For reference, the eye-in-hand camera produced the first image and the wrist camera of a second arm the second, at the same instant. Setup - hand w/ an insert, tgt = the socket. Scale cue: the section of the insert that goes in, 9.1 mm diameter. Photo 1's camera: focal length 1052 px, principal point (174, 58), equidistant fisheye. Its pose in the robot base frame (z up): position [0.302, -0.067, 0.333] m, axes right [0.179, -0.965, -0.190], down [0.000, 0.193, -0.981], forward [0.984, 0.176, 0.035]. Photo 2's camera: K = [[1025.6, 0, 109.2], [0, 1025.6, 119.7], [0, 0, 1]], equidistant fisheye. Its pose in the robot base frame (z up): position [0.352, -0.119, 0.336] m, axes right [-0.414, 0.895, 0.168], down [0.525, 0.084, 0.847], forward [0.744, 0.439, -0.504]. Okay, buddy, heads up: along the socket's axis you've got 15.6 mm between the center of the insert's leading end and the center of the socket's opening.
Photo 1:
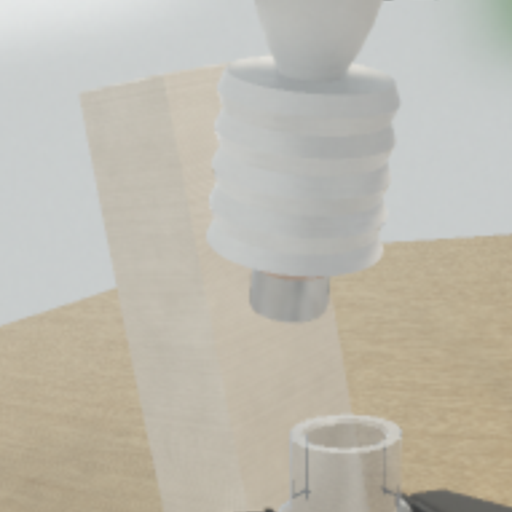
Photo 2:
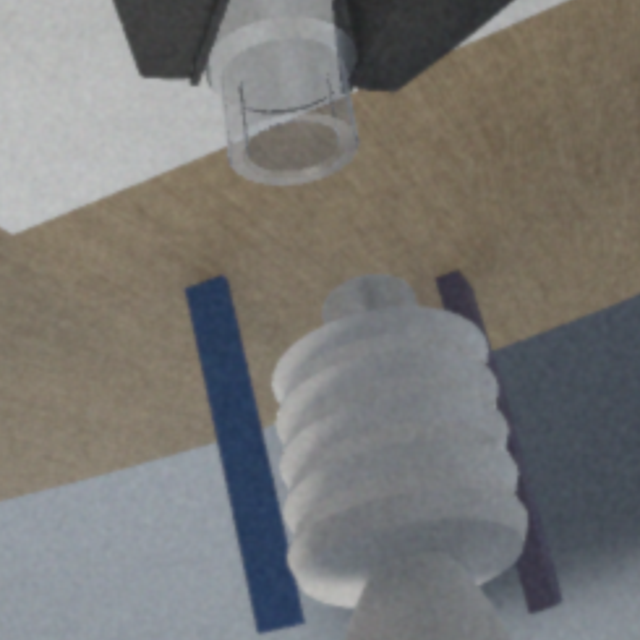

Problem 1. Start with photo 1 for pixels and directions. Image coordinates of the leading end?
(287, 306)

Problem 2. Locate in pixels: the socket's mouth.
(345, 432)

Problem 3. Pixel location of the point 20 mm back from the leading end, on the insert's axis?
(304, 141)

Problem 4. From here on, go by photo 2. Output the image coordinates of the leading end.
(368, 302)

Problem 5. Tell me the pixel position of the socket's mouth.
(293, 151)

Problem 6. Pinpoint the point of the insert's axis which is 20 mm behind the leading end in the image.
(400, 487)

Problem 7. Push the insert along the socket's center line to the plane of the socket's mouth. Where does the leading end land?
(346, 165)

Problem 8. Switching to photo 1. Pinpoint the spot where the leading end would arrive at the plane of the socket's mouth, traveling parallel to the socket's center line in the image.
(289, 432)

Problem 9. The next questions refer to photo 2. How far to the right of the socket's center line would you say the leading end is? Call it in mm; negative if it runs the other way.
5.1

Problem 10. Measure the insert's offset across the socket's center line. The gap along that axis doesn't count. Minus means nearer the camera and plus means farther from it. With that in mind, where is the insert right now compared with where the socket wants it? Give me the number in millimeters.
+4.3 mm

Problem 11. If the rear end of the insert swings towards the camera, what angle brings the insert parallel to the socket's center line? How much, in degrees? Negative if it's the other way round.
-13

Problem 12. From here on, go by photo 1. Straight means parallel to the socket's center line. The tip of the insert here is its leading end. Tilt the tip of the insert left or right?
Right
